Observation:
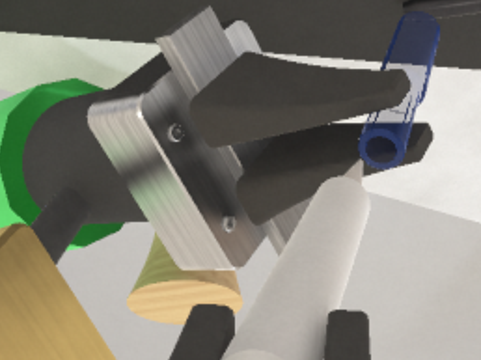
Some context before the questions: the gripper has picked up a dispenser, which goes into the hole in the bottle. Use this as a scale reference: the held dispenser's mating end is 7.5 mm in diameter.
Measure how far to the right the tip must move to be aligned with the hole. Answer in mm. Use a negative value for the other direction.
4
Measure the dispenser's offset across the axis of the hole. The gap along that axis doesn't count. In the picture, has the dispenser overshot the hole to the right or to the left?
It has overshot to the left.
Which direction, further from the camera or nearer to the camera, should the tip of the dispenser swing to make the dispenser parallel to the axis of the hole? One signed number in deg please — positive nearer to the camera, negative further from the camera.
18
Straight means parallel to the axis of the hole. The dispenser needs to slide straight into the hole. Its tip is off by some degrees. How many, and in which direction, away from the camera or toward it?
18 degrees, away from the camera.
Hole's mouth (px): (380, 150)
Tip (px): (360, 162)
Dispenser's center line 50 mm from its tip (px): (323, 247)
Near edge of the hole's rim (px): (385, 137)
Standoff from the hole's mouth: 6 mm
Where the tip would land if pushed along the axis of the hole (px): (365, 149)
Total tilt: 18°
